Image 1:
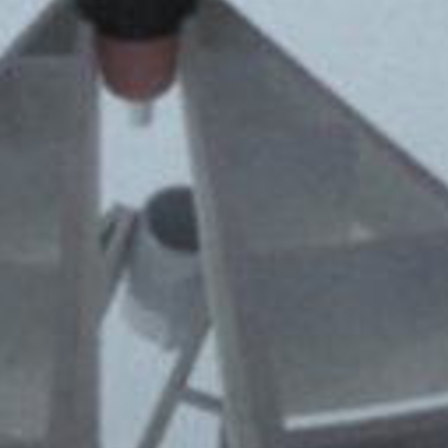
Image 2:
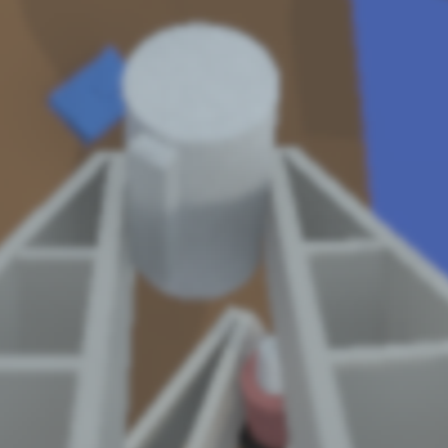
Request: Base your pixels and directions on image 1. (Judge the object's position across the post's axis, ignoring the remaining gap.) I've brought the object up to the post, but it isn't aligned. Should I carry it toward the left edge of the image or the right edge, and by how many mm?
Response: The left edge, 6.2 mm
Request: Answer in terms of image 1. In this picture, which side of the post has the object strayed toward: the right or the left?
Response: It has strayed toward the right.
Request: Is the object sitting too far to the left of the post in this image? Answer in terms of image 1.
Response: No
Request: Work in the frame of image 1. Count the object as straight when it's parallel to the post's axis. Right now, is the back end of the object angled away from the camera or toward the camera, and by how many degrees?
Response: Away from the camera, 3 degrees
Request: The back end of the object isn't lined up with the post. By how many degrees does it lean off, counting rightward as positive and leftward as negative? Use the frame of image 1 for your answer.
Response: -8°
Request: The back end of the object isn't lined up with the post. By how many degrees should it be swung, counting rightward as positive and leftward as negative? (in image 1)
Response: +8°
